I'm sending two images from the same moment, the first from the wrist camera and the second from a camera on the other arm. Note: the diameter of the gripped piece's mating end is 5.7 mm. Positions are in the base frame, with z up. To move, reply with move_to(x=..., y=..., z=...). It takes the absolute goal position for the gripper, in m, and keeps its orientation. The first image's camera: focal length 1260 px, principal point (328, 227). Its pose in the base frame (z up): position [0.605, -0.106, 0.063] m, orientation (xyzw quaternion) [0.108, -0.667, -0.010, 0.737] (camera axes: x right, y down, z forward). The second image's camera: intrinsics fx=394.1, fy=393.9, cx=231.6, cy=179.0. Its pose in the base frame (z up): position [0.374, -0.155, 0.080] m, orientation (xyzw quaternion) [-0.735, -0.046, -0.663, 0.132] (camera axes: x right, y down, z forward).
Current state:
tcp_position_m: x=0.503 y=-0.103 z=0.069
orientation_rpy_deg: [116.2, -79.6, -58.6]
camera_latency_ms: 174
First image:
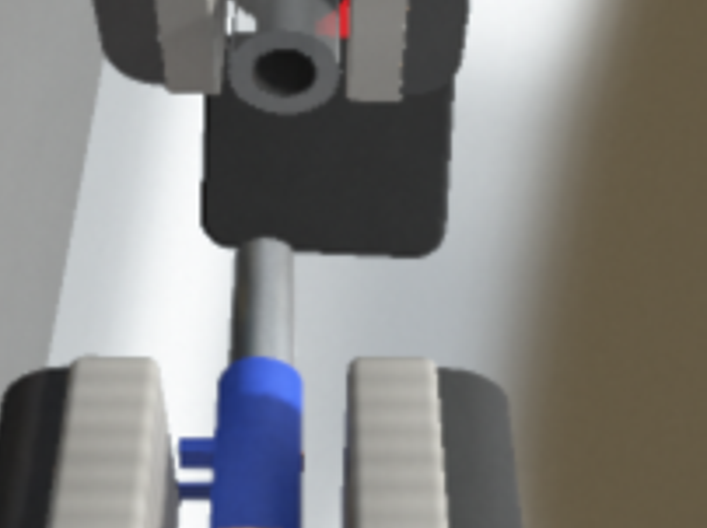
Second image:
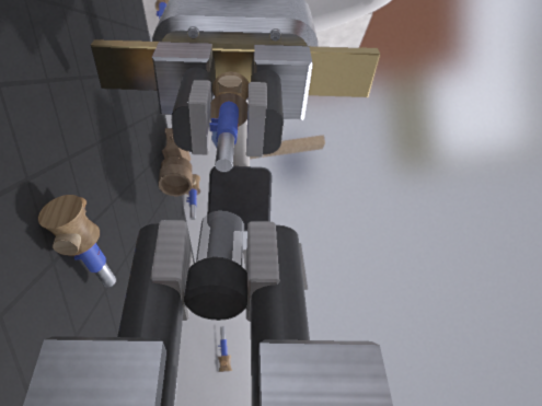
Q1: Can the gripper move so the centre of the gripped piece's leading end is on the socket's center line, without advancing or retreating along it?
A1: move_to(x=0.503, y=-0.103, z=0.070)
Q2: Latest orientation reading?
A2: [116.2, -79.6, -58.6]
